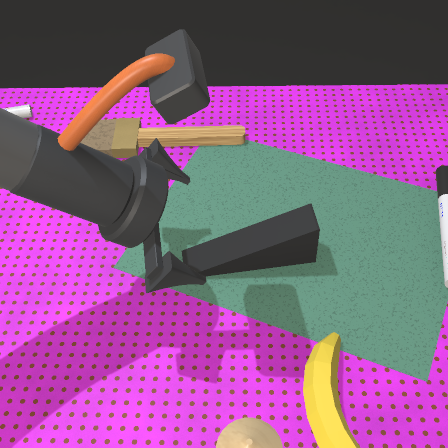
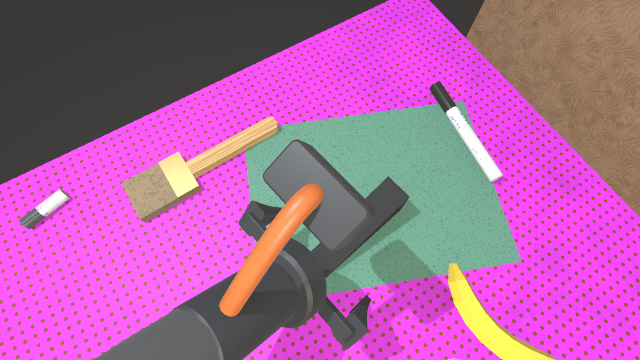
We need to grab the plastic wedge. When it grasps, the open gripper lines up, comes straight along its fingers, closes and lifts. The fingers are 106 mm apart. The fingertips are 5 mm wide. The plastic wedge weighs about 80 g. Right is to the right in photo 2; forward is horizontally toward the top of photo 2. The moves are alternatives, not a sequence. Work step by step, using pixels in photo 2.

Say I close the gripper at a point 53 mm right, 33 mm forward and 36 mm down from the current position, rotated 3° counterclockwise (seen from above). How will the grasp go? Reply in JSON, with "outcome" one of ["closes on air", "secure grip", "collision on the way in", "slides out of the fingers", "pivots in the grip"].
Open fingertips: (338, 195) and (412, 264)
Their height above the table: 17 mm
Way in: clear.
The fingers overlap it by 16 mm from their tips.
Width at the pads: 30 mm
Once gripped, the pads press on it head-on.
Weight: about 80 g
Center of mass: (366, 220)
The pads can hold that.
Answer: {"outcome": "secure grip"}

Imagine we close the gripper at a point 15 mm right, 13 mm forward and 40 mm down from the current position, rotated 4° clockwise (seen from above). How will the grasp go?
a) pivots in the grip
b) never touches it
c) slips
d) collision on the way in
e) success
Open fingertips: (308, 209) and (371, 288)
Their height above the table: 13 mm
Way in: clear.
The fingers overlap it by 5 mm from their tips.
Width at the pads: 30 mm
Once gripped, the pads press on it about 5° from head-on.
Weight: about 80 g
Center of mass: (366, 220)
The pads can hold that.
Answer: e

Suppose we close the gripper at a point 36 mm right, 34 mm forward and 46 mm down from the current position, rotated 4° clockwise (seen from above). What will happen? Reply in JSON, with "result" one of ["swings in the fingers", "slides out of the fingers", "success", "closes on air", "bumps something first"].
Open fingertips: (327, 194) and (390, 268)
Their height above the table: 7 mm
Way in: clear.
The fingers overlap it by 23 mm from their tips.
Width at the pads: 31 mm
Once gripped, the pads press on it head-on.
Weight: about 80 g
Center of mass: (366, 220)
The pads can hold that.
Answer: {"result": "success"}
